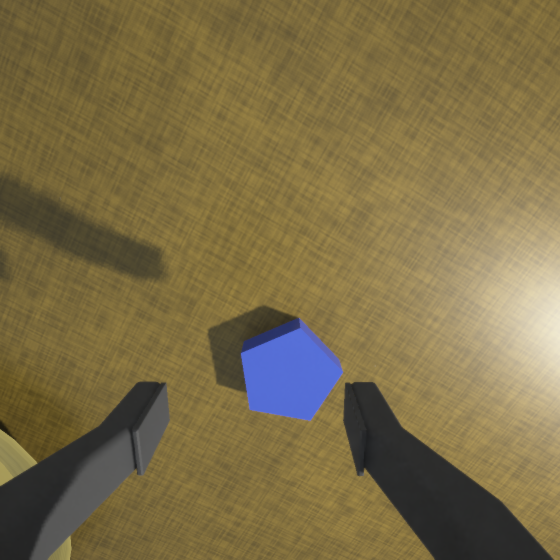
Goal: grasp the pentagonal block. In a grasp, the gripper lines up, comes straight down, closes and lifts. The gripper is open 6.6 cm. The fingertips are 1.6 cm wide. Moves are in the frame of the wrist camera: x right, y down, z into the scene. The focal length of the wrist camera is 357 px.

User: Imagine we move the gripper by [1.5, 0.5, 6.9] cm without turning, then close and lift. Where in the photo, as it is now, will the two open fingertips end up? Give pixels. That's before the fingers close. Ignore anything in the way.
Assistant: [232, 368] and [348, 368]

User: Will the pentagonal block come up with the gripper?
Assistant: Yes.
